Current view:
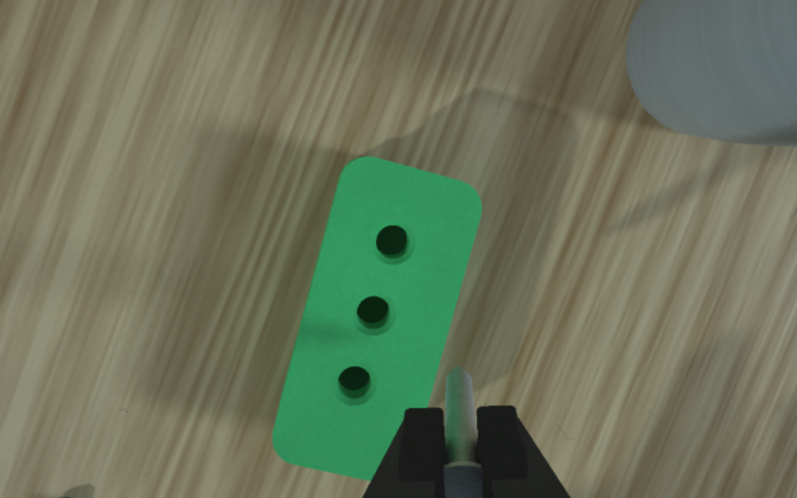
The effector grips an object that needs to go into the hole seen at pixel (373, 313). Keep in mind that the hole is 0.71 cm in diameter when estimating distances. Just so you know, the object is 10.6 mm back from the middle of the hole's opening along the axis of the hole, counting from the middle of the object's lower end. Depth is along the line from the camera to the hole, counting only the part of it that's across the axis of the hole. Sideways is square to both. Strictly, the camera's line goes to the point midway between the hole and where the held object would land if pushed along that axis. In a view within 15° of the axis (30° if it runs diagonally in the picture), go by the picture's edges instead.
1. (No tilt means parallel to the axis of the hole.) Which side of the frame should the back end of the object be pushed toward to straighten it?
Right
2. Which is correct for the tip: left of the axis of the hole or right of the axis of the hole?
right
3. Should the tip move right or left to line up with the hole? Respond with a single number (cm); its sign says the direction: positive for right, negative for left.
-1.13
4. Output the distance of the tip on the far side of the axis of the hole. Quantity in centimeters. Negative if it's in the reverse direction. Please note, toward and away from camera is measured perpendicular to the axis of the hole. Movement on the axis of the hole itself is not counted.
1.42
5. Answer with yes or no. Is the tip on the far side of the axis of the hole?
yes
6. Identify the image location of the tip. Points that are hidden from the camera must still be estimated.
[458, 366]
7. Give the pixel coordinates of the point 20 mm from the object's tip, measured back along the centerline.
[460, 411]
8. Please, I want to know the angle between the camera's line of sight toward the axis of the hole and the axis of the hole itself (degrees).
13.4 degrees
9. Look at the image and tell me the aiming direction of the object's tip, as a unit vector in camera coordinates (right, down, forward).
[0.06, -0.17, 0.98]
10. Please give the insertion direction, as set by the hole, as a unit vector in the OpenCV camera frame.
[-0.10, -0.09, 0.99]
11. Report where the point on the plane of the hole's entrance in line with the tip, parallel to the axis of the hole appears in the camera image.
[449, 351]
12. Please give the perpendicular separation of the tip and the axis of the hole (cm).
1.82 cm
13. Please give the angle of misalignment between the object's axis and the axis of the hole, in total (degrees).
10.2 degrees
